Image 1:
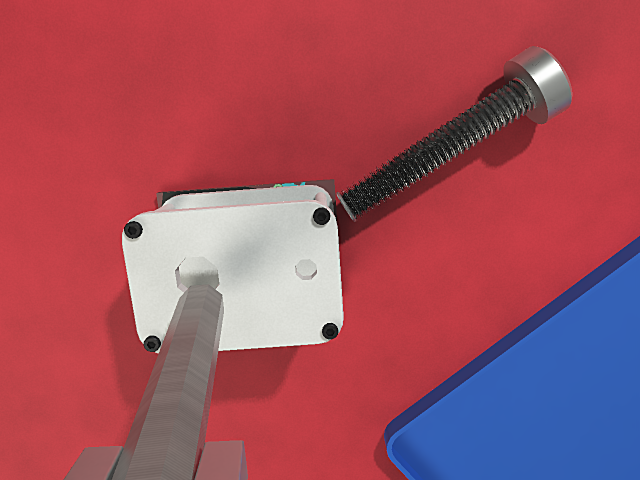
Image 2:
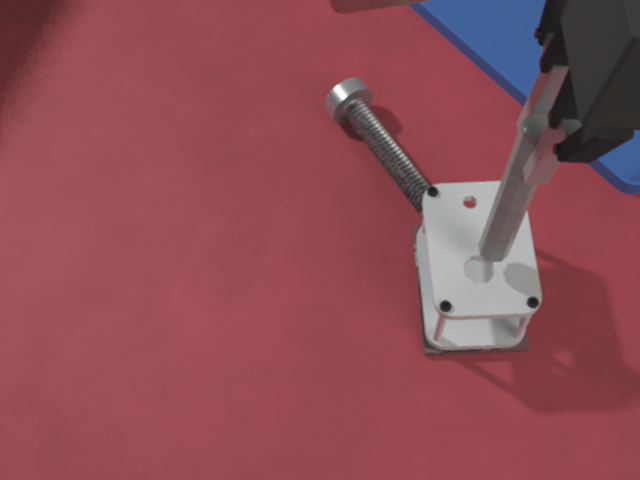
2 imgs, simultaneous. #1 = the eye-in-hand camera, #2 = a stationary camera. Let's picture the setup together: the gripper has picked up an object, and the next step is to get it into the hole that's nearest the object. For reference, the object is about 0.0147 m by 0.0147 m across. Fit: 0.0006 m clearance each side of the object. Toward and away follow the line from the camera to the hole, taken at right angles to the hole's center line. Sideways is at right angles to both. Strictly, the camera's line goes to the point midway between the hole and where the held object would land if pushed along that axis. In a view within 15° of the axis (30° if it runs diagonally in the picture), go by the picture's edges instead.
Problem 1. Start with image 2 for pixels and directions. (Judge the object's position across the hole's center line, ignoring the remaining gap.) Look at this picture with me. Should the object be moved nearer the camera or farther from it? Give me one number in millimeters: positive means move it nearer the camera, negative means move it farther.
+6.0 mm
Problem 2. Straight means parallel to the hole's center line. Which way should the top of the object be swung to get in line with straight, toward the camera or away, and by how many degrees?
Toward the camera, 7°
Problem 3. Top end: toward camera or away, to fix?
toward
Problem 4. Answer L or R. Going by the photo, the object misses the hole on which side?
R
